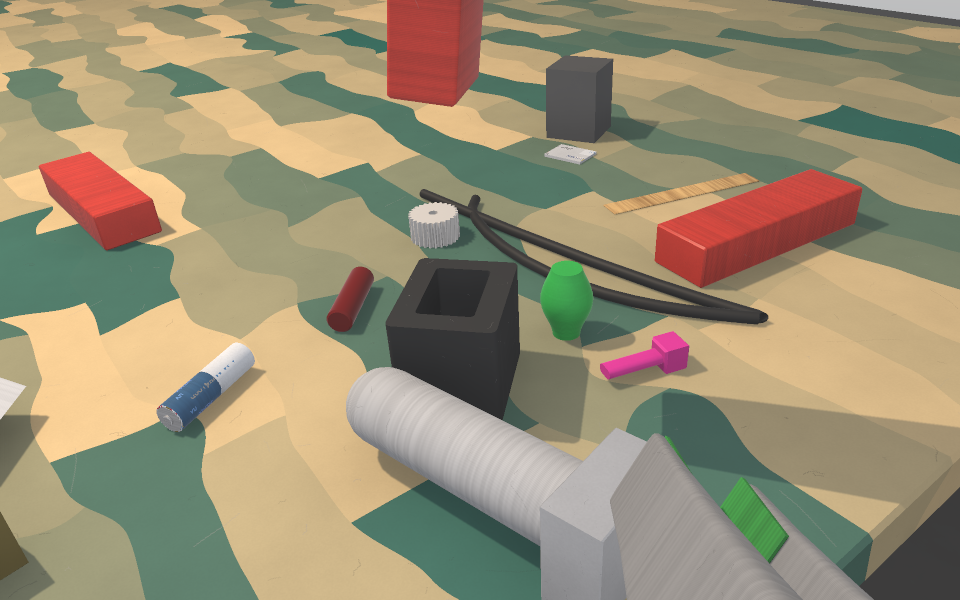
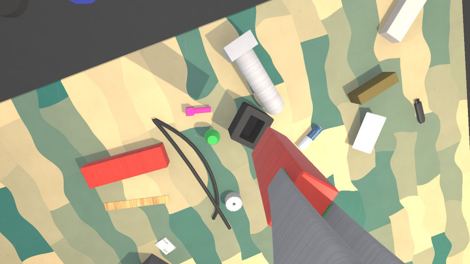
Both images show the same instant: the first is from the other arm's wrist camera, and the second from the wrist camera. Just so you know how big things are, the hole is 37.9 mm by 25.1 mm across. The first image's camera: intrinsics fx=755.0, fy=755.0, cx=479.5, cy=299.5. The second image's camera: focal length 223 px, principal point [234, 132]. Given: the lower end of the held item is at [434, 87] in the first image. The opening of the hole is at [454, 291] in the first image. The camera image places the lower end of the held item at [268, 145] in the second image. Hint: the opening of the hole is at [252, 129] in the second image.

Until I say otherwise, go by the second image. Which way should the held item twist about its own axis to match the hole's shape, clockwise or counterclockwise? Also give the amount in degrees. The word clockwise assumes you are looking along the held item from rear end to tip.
Counterclockwise, 1 degree

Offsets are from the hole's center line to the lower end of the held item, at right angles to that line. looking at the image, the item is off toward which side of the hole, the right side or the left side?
the right side

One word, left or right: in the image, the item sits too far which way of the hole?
right

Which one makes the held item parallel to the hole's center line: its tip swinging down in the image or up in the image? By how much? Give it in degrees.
Up, 3 degrees

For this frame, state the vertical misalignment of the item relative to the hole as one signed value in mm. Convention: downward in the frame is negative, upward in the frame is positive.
+4.3 mm

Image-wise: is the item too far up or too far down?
Too far up
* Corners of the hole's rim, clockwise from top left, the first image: [436, 267], [491, 270], [473, 317], [414, 313]
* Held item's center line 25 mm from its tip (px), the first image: [437, 15]
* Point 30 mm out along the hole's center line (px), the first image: [448, 228]
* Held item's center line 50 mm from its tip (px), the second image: [277, 161]
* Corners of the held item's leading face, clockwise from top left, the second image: [268, 127], [285, 137], [269, 163], [252, 154]
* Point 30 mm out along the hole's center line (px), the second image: [256, 134]
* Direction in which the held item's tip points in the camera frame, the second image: [0.00, -0.22, 0.98]
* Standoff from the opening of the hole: 89.0 mm
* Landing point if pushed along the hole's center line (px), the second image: [253, 126]
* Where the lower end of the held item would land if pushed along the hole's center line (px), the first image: [452, 296]
